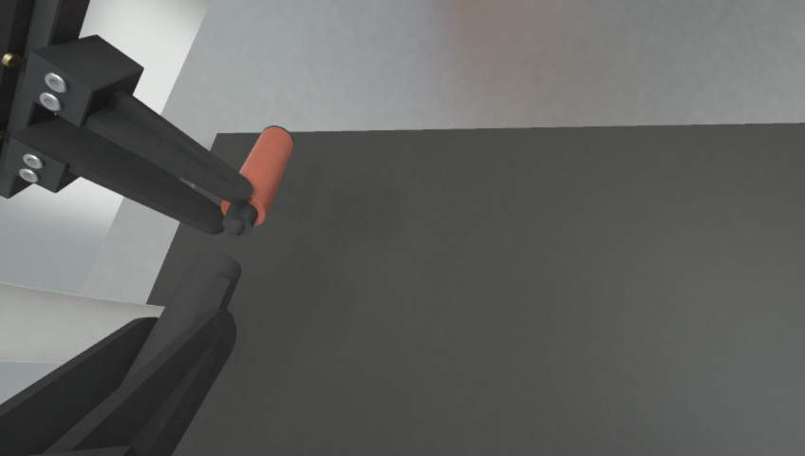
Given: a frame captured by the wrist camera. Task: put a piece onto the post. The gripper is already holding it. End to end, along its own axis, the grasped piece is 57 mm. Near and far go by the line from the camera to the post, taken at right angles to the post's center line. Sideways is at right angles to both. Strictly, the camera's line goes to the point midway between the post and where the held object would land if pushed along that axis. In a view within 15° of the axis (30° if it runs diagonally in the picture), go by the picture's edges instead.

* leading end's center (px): (217, 266)
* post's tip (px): (232, 235)
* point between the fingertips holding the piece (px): (194, 325)
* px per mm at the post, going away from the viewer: 1.6
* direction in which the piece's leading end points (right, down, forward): [-0.06, -0.66, 0.75]
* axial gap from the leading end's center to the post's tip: 18.4 mm
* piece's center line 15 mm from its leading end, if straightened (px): (202, 297)
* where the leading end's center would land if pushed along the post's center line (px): (232, 235)

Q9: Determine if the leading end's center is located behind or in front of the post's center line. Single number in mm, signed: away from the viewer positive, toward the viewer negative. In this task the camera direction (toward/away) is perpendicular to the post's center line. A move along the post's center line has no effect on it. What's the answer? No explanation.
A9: 0.0

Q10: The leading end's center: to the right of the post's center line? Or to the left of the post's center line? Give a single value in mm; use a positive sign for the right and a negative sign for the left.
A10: 0.0
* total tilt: 0 degrees
